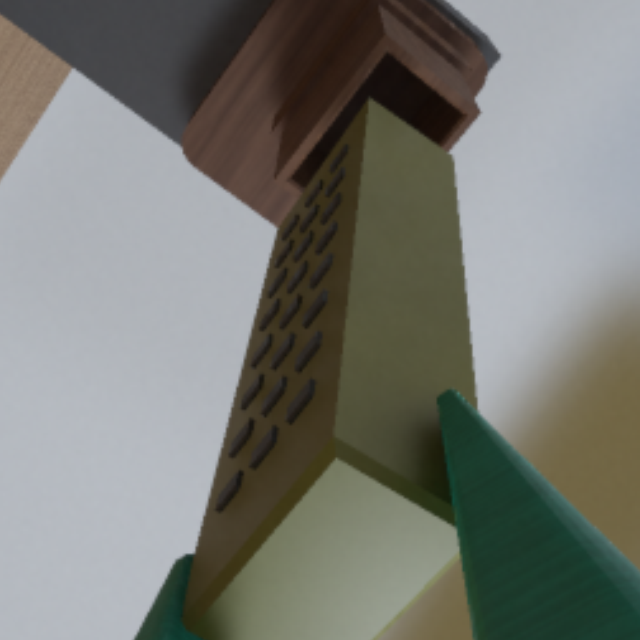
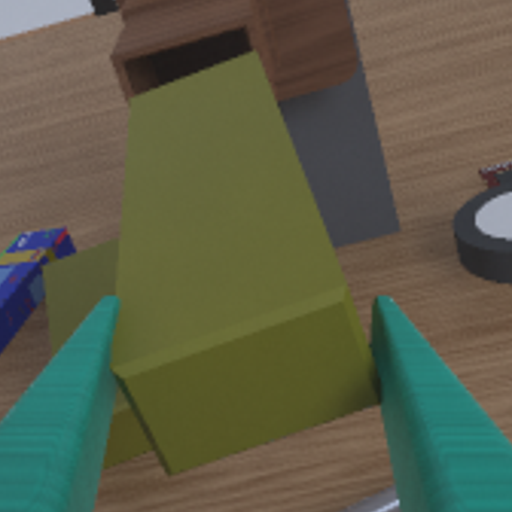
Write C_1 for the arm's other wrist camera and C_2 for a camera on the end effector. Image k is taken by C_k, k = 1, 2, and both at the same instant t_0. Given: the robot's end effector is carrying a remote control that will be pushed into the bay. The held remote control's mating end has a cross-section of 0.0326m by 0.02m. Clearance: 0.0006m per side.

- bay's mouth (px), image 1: [375, 147]
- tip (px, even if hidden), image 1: [363, 191]
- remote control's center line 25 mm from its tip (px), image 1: [358, 241]
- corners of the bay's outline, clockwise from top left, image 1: [387, 51], [464, 115], [365, 235], [289, 178]
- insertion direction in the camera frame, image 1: [0.00, -0.49, 0.87]
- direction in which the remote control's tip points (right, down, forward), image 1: [0.06, -0.55, 0.83]
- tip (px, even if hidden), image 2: [207, 109]
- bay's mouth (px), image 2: [194, 83]
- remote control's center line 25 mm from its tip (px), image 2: [213, 144]
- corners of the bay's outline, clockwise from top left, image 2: [122, 63], [244, 28], [265, 102], [148, 135]
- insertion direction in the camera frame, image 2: [0.00, -0.49, 0.87]
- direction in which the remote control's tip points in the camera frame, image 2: [-0.09, -0.47, 0.88]
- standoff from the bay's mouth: 22.5 mm
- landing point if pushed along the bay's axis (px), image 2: [210, 81]
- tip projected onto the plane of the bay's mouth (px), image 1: [361, 160]
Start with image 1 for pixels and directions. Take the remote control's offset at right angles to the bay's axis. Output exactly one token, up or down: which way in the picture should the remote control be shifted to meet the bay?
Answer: up
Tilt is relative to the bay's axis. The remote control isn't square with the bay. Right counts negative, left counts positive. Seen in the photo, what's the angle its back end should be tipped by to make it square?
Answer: -3.3°
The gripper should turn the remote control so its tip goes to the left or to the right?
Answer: So the tip goes to the left.
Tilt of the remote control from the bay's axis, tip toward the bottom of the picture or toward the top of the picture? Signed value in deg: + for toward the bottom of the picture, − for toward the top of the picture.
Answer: -4.2
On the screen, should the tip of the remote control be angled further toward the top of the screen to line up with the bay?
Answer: No
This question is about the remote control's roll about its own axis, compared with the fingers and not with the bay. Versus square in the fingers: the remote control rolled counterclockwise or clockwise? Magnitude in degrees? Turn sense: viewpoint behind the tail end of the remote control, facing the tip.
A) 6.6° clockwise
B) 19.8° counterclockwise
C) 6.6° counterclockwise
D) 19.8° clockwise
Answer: B
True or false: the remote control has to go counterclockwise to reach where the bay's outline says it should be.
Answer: False.
